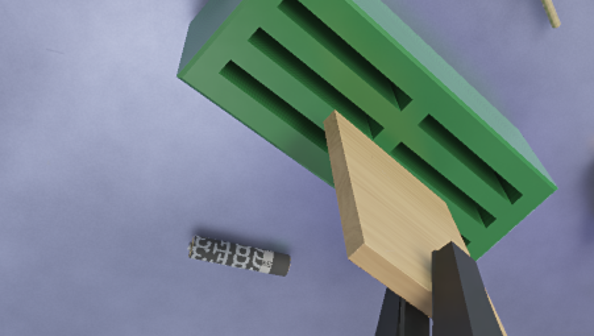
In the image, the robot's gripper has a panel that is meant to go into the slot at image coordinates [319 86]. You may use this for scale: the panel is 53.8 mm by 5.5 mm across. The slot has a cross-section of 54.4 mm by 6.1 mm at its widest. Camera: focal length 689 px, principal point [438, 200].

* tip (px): [387, 164]
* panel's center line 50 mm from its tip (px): [412, 238]
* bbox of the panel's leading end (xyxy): [323, 109, 445, 212]
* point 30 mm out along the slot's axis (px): [327, 127]
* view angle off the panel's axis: 26°
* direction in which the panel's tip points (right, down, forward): [-0.21, -0.47, 0.86]
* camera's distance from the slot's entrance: 23.5 cm
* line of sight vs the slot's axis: 24°
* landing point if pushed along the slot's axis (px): [383, 150]
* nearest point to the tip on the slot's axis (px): [322, 99]
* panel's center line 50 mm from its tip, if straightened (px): [414, 250]

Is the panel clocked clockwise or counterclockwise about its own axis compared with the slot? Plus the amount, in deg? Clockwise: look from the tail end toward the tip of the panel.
clockwise, 1°

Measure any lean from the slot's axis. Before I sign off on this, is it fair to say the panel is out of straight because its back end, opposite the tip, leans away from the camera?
No

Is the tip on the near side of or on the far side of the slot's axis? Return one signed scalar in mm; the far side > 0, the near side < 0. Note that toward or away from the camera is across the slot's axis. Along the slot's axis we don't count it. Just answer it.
29.1

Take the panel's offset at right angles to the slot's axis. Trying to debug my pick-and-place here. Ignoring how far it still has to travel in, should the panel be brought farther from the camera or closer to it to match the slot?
Closer

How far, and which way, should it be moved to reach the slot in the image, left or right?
15.6 mm left
